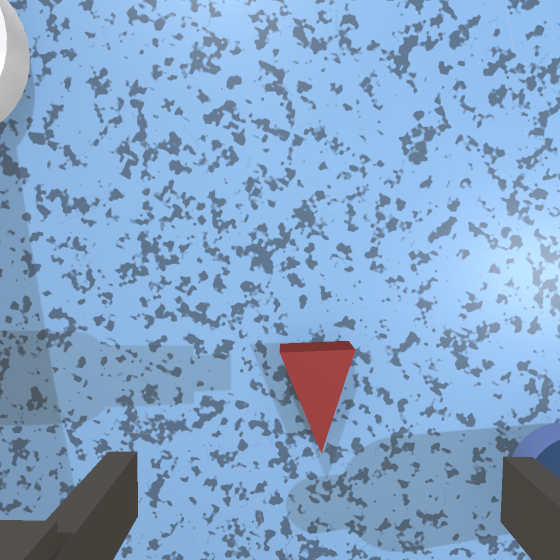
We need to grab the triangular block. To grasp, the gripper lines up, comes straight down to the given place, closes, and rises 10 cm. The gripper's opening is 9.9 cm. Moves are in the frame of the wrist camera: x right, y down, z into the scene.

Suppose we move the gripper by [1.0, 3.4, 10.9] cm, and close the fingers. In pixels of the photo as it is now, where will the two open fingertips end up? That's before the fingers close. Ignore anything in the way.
[229, 437] and [403, 439]

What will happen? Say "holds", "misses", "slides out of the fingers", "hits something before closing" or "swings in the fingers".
holds

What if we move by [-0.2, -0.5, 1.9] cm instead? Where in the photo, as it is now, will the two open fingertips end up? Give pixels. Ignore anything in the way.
[153, 437] and [459, 441]

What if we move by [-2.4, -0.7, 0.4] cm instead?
[59, 450] and [406, 454]

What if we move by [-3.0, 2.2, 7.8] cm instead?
[138, 439] and [341, 442]

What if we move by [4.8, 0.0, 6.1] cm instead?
[300, 406] and [525, 408]
